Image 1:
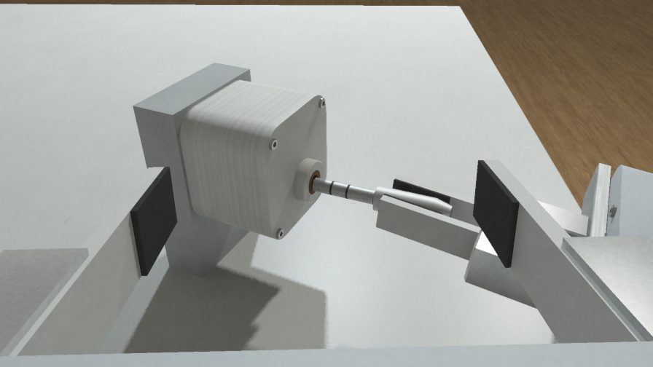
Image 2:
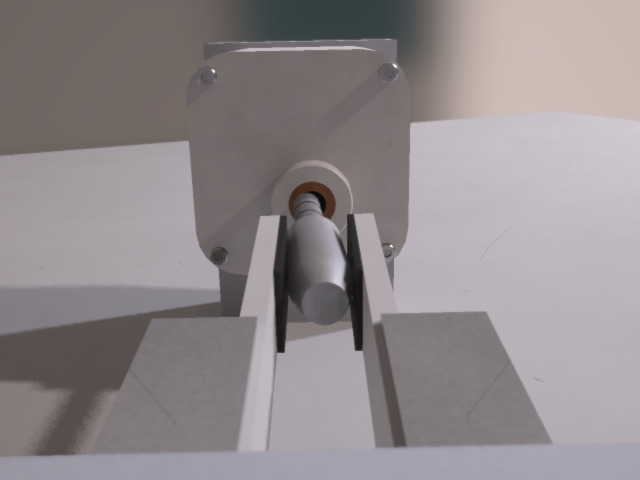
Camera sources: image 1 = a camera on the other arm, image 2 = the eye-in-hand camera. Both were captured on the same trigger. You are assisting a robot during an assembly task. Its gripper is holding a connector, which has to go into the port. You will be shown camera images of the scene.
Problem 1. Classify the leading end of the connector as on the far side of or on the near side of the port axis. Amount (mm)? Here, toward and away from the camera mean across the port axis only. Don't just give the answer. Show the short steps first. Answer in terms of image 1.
Image 1: leading end at [313, 183], port at [314, 182]
Image 2: leading end at [306, 205], port at [312, 204]
Let g be the gap along the axis, d the offset away from image 1's camera, and s the offset downward in image 1
s ≈ 0.9 mm
In image 1 it looks -0.2 mm out along the axis: 0.92 g + 0.4 d = -0.2
In image 2 it looks -1.5 mm across the axis (right is positive): 0.82 d - 0.57 s = -1.5
Solving: g = 0.3 mm, d = -1.2 mm
=> 1.2 mm to the near side

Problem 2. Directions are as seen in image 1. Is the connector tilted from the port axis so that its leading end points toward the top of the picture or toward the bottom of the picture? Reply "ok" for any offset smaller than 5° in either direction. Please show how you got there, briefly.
Leading end at [313, 183]
50 mm back along its center line: [422, 208]
If it were straight, that would be at [420, 211]
The difference has a component of 4.0 px toward the top of the picture
At about 2.39 px/mm, that's 4.0 / 2.39 = 1.7 mm
Its back end leans asin(1.7 / 50) = 2° that way, so its leading end points toward the bottom of the picture
=> ok

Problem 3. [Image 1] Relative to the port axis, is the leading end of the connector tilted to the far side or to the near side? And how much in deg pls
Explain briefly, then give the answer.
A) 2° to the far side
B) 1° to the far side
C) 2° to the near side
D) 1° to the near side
If it were straight, the connector would be seen about 67° from end-on
It's seen about 69° from end-on
Its back end leans 69 - 67 = 2° to the far side, so its leading end points to the near side
=> C
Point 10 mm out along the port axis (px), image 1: [334, 187]
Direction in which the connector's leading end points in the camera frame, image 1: [-0.92, -0.20, 0.33]
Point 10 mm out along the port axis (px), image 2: [312, 215]
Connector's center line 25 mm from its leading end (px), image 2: [311, 234]
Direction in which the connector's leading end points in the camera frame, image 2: [-0.07, -0.29, 0.95]
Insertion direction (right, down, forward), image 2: [-0.01, -0.29, 0.96]
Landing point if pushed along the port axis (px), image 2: [306, 204]
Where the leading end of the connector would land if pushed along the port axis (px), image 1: [312, 183]
